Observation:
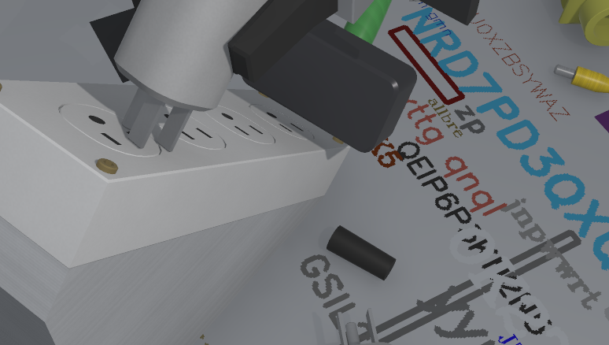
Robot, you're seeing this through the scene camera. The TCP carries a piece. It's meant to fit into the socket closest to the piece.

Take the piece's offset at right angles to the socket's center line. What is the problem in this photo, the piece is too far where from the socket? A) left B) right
B
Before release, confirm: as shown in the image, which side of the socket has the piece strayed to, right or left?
Right
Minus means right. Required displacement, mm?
8.5 mm
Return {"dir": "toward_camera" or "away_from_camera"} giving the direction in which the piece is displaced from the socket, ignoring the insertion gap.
{"dir": "away_from_camera"}
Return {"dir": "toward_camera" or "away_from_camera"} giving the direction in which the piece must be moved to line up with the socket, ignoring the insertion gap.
{"dir": "toward_camera"}
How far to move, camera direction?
3.6 mm toward the camera.
